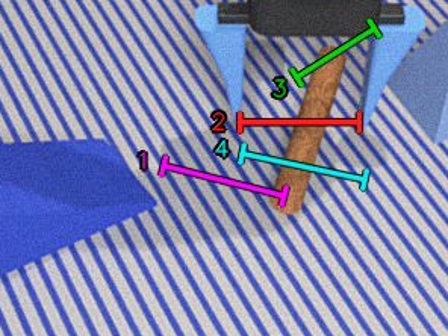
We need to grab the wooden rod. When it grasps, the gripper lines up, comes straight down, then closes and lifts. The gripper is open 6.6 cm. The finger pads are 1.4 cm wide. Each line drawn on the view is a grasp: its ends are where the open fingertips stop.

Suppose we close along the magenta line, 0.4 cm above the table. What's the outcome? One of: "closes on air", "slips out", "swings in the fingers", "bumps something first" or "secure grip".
bumps something first
